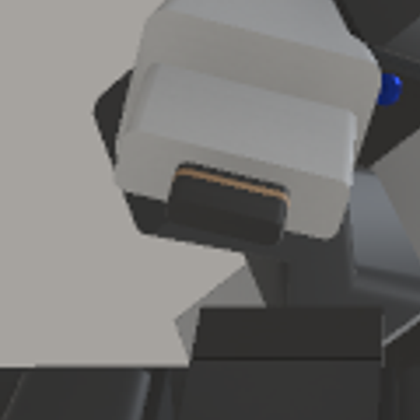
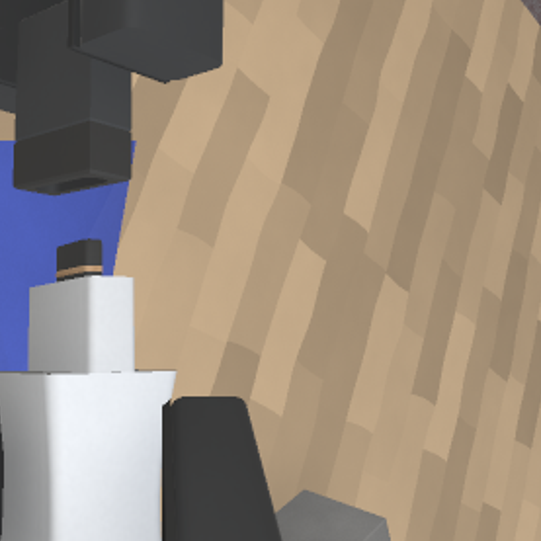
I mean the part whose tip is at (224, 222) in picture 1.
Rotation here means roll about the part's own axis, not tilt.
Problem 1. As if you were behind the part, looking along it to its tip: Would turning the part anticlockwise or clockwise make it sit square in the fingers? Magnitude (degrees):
31° anticlockwise
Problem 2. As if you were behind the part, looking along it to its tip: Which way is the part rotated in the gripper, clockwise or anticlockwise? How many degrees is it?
31° clockwise
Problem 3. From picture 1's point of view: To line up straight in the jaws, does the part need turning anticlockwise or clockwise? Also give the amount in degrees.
31° clockwise
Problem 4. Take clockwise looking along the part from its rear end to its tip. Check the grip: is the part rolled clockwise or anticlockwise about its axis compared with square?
Clockwise
